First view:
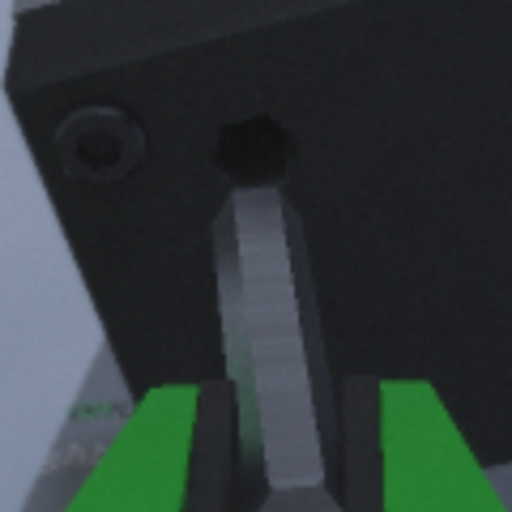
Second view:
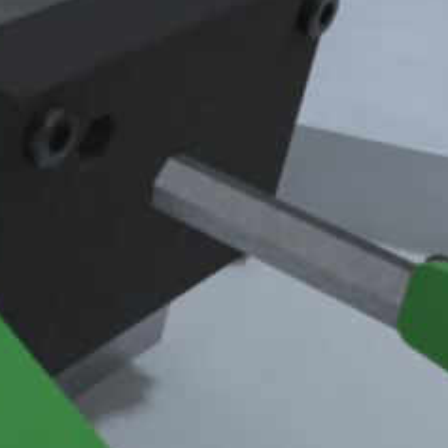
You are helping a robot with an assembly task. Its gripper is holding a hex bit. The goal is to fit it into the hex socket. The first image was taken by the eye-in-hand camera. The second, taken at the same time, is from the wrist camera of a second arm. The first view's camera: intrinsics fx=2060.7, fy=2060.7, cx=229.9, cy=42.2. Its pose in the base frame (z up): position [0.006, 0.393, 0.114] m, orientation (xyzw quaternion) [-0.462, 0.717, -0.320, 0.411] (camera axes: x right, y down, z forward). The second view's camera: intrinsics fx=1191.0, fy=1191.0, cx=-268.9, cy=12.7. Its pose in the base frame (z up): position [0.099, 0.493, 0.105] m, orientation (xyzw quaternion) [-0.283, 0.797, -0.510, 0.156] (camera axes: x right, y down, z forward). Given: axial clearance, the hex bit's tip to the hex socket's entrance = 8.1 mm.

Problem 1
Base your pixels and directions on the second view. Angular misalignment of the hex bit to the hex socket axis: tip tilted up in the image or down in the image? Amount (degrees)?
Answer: 2° down
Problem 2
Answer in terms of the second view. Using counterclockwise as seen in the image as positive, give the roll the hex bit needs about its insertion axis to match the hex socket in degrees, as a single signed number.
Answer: 14
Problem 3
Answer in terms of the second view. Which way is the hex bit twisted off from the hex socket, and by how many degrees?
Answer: Clockwise, 14°
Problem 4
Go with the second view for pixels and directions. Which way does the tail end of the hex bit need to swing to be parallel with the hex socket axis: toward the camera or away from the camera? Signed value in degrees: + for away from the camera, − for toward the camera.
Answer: -4
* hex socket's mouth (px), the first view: [255, 154]
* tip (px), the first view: [256, 218]
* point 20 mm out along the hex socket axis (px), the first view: [257, 322]
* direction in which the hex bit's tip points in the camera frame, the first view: [-0.07, -0.47, 0.88]
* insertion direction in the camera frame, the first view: [0.00, -0.48, 0.88]
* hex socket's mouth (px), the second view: [97, 141]
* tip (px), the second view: [164, 178]
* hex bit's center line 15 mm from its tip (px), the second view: [311, 250]
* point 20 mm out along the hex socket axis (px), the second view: [275, 235]
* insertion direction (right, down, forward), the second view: [-0.61, -0.36, 0.70]
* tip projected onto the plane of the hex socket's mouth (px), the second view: [97, 142]
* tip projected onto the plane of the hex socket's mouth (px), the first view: [255, 155]
